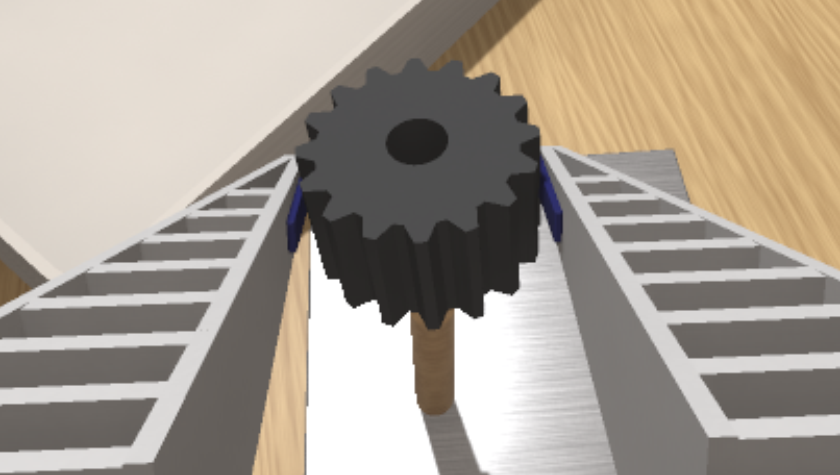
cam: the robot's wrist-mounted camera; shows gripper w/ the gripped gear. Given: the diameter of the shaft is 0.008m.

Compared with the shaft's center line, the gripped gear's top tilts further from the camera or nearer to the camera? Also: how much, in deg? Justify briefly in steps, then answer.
If it were straight, the gripped gear would be seen about 32° from end-on
It's seen about 37° from end-on
Its top leans 37 - 32 = 5° further from the camera, so its lower end points nearer to the camera
=> 5 degrees further
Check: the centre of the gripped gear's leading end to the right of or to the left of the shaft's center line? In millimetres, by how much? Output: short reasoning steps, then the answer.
Lower end at (429, 230), shaft at (431, 306)
Gap along the axis ≈ 26.0 mm
Pushed straight on, it lands at (432, 310)
Its miss has a component of 0.1 px to the right
Scale that way ≈ 5.71 px/mm
Offset = 0.1 / 5.71 = 0.0 mm
=> 0.0 mm
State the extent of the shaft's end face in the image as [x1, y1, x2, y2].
[409, 285, 454, 327]
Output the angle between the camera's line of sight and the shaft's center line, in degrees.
27
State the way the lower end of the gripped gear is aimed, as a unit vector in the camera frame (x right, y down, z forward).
[0.08, 0.74, 0.67]
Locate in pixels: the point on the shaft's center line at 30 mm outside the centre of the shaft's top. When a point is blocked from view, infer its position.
(428, 211)
